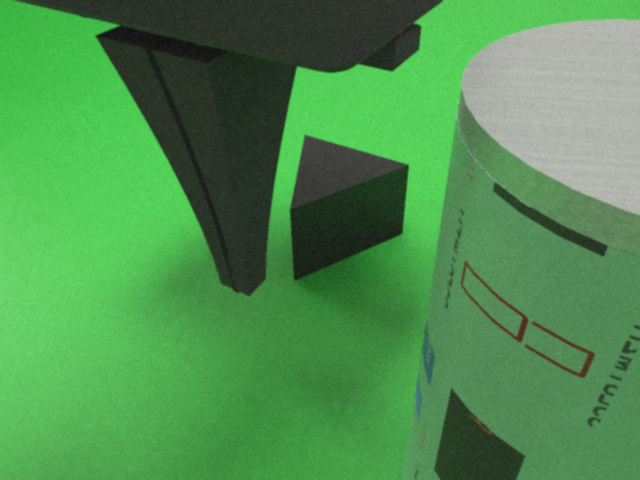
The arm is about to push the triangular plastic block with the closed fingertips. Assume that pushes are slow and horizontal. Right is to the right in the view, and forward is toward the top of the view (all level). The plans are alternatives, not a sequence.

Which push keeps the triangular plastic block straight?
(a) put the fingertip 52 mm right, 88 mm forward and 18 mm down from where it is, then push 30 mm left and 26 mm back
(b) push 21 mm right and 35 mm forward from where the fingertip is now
(b)

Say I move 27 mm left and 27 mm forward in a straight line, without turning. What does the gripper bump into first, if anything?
Nothing

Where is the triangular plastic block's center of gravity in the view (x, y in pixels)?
(335, 203)

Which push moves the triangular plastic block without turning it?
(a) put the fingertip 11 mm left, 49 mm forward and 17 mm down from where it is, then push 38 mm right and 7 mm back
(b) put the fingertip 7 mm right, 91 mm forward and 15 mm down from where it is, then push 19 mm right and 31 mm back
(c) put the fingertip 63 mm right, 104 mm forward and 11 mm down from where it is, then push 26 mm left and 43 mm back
(c)

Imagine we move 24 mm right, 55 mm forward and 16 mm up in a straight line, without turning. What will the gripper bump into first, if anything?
The triangular plastic block
